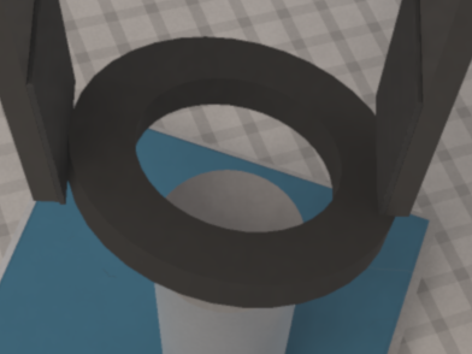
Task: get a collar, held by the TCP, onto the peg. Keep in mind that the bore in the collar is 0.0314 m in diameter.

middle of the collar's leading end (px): (233, 177)
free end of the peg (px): (228, 239)
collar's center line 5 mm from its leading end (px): (239, 153)
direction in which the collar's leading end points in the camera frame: [-0.21, 0.52, 0.83]
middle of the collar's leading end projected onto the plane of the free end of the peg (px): (232, 204)
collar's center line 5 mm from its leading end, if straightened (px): (234, 160)
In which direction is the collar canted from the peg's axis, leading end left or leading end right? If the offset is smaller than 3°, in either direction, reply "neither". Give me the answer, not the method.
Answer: left
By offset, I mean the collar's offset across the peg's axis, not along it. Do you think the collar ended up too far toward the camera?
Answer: No
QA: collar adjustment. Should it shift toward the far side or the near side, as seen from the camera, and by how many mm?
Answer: Near side, 6.3 mm
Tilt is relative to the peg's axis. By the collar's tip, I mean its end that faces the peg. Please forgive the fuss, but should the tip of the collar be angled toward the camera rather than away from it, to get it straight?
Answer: No
